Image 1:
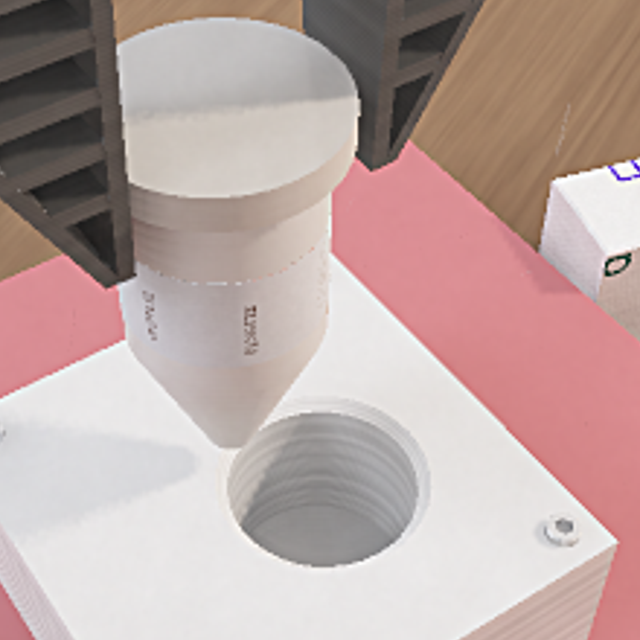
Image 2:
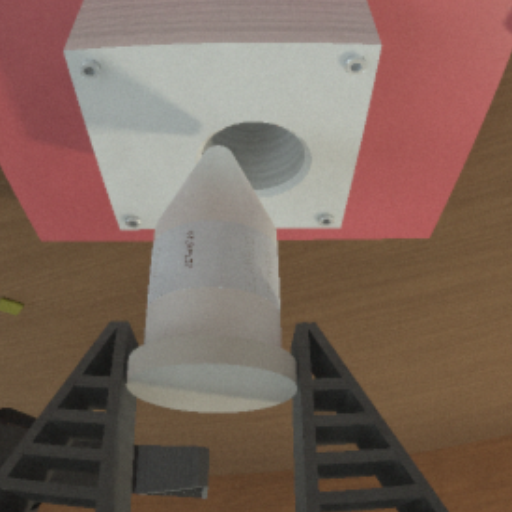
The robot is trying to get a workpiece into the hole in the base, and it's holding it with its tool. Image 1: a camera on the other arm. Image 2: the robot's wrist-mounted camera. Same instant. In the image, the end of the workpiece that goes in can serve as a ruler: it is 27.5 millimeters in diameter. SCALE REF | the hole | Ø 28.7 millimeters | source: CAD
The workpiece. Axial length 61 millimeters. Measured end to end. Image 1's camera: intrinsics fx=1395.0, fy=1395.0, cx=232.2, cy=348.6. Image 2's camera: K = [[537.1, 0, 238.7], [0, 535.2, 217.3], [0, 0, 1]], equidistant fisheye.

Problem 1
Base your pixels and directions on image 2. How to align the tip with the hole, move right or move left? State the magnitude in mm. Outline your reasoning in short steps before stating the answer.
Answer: Tip at (218, 154), hole at (253, 163)
Gap along the axis ≈ 6.5 mm
Pushed straight in, it lands at (218, 136)
Its miss has a component of 34.8 px left
Scale that way ≈ 3.73 px/mm
Offset = 34.8 / 3.73 = 9.3 mm
Final answer: right, 9.3 mm
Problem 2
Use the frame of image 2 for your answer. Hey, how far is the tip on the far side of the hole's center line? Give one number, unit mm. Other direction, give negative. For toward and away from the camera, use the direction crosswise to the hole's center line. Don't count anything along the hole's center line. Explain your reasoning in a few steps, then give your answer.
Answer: Image 2: tip at (218, 154), hole at (253, 163)
Image 1: tip at (230, 431), hole at (322, 479)
Let g be the gap along the axis, d the offset away from image 2's camera, and s the offset to the right in image 2
s ≈ -9.3 mm
In image 2 it looks -2.3 mm out along the axis: 0.75 g + 0.66 d + 0.03 s = -2.3
In image 1 it looks 6.5 mm out along the axis: 0.6 g - 0.66 d + 0.46 s = 6.5
Solving: g = 6.5 mm, d = -10.4 mm
Final answer: -10.4
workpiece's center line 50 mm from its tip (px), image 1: (218, 174)
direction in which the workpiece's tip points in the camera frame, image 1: [0.03, 0.67, 0.74]
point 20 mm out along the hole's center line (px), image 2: (254, 222)
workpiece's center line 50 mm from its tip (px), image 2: (212, 340)
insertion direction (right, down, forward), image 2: [0.00, -0.82, 0.58]
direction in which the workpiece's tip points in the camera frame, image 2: [0.00, -0.82, 0.58]
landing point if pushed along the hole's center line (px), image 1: (232, 458)
